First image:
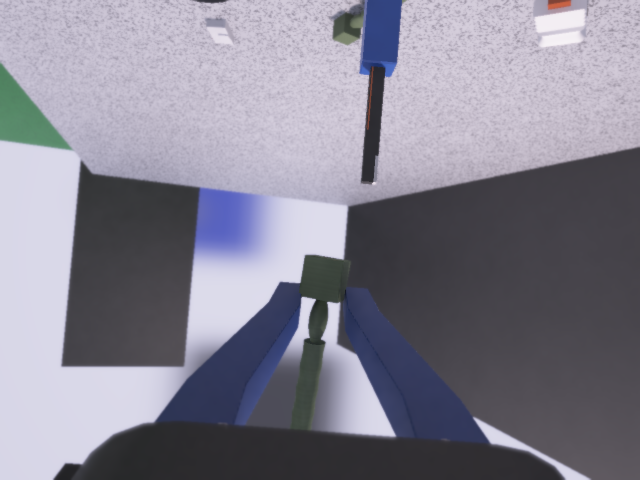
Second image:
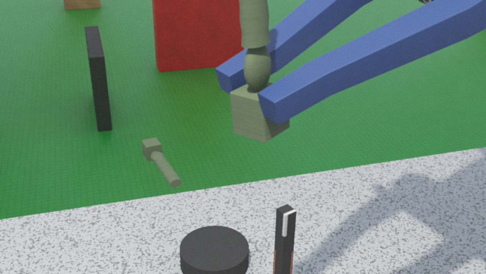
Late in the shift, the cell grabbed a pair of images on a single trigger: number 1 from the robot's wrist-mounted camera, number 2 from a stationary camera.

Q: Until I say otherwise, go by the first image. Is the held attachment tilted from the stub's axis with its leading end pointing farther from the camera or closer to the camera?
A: Closer

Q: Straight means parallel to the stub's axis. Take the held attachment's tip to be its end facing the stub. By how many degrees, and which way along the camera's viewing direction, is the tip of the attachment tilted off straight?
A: 2.6° toward the camera

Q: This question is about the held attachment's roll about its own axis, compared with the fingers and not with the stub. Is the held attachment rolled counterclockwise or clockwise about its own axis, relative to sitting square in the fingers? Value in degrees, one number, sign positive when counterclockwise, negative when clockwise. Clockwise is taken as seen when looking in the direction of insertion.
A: +14.4

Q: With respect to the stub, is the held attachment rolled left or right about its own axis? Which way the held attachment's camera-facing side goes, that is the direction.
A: Left

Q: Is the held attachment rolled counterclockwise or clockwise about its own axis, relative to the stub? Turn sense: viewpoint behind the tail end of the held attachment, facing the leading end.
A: Counterclockwise

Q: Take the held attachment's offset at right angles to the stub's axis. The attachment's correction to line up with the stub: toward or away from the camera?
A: Toward

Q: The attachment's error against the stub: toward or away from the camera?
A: Away
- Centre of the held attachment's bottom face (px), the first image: (328, 257)
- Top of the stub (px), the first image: (368, 182)
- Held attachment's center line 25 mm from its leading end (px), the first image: (318, 320)
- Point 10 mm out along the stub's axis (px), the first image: (366, 208)
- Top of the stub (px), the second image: (286, 209)
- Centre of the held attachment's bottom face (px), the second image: (261, 130)
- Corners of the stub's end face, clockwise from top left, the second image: (276, 208), (287, 203), (296, 210), (285, 215)
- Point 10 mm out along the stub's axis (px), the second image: (287, 187)
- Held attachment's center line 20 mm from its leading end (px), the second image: (258, 79)
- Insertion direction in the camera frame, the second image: [-0.02, 0.88, 0.48]
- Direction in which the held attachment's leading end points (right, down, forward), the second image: [0.07, 0.89, 0.45]
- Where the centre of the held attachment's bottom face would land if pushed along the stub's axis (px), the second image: (259, 196)
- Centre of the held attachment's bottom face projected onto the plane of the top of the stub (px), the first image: (334, 181)

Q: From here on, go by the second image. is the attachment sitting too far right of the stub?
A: no
